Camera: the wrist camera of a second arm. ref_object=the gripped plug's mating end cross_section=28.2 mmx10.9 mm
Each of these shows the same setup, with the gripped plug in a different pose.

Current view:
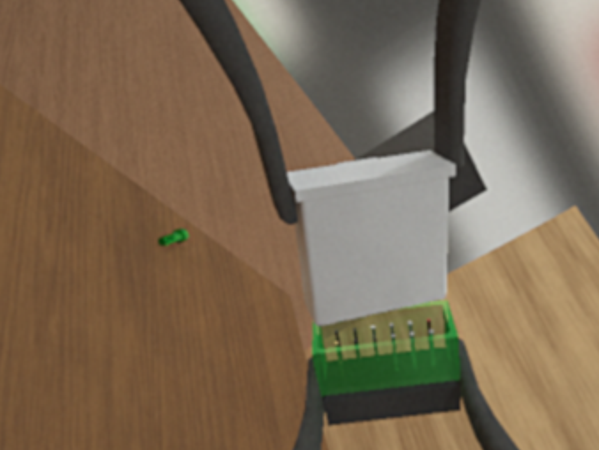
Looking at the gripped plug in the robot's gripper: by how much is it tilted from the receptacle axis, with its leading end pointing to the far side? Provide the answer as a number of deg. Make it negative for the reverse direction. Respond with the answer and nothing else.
-4.2
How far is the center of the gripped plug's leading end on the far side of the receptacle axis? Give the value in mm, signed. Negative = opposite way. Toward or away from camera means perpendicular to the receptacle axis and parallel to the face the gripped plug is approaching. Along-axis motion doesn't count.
-2.1
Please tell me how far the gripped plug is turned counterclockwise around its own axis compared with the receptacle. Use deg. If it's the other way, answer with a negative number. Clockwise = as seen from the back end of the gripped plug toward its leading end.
15.8
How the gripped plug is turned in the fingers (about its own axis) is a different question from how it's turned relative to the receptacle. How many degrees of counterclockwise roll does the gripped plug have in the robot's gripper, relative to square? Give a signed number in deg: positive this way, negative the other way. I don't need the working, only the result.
0.6
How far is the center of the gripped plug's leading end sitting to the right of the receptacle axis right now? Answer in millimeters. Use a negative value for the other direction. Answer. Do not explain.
-0.9

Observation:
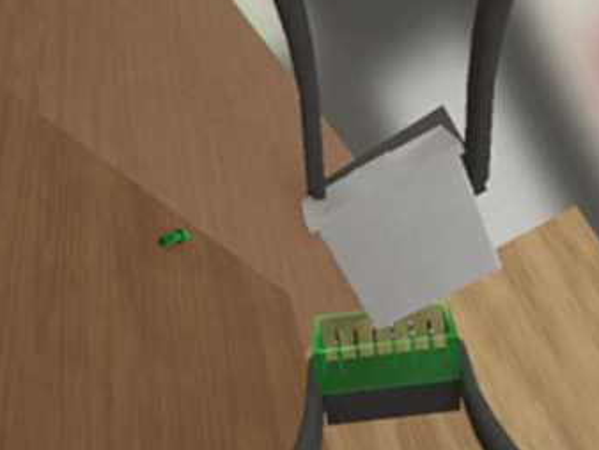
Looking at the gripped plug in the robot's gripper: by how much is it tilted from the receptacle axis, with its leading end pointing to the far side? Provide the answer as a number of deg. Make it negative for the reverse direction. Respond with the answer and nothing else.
2.6
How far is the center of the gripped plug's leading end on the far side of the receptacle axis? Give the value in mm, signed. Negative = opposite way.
-1.0
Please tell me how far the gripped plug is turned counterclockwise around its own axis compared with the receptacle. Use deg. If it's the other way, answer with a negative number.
8.0
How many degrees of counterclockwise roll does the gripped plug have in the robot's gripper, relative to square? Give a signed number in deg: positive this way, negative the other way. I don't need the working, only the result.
5.0
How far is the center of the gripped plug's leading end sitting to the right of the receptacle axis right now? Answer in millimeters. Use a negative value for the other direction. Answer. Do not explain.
11.2

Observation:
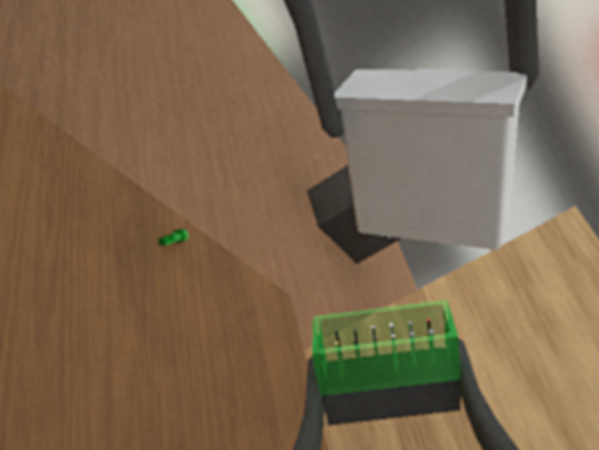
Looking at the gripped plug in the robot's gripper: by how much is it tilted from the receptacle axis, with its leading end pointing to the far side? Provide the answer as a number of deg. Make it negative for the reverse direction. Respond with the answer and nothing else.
8.9
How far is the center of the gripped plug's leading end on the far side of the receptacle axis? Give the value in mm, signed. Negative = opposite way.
1.5
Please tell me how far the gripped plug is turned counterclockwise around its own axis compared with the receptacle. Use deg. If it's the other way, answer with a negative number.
-24.7
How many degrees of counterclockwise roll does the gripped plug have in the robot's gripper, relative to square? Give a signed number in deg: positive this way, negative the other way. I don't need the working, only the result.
-25.6
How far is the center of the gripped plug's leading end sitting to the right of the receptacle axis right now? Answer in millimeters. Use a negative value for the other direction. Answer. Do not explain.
12.3
